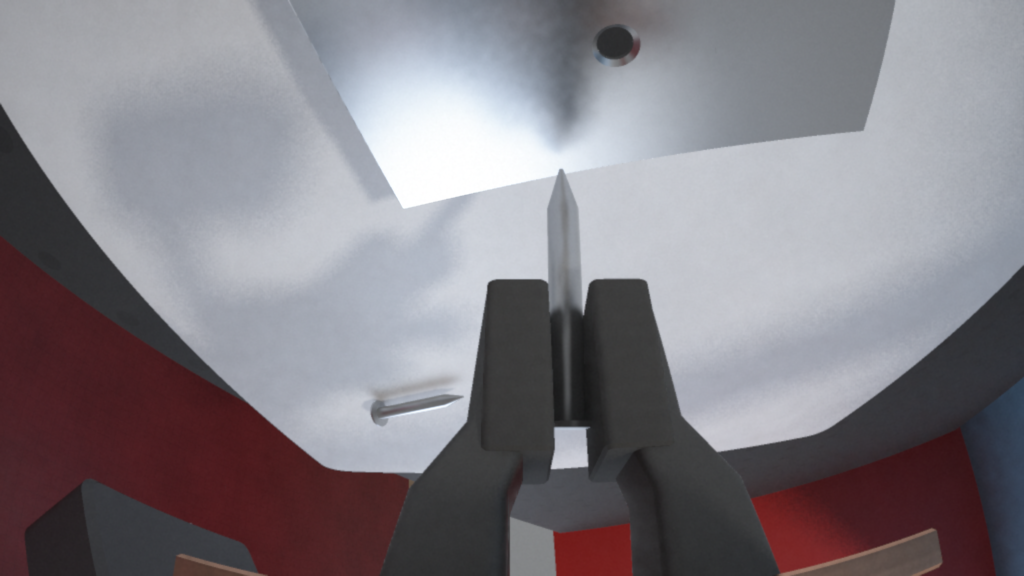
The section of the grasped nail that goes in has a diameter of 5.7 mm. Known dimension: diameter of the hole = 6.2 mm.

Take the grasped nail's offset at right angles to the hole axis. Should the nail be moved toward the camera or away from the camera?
toward the camera
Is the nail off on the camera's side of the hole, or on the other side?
the other side
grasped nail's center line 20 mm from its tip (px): (564, 269)
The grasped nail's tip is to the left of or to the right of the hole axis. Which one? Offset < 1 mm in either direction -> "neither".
left
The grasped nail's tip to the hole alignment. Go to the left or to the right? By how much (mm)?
15.3 mm right
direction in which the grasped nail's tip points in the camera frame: [0.01, -0.95, 0.32]
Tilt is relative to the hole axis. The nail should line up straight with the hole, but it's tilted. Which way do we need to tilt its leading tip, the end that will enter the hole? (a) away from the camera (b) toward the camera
a
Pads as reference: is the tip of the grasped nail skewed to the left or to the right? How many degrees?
1 degree right
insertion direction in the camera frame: [-0.05, -0.82, 0.58]
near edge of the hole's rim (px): (612, 29)
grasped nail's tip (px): (561, 169)
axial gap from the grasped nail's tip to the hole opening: 2.5 mm
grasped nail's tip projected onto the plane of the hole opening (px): (559, 160)
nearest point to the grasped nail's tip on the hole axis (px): (619, 53)
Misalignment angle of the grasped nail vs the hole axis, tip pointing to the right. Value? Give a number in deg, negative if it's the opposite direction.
+9
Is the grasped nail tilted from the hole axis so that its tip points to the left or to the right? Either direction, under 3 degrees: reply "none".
right
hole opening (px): (616, 46)
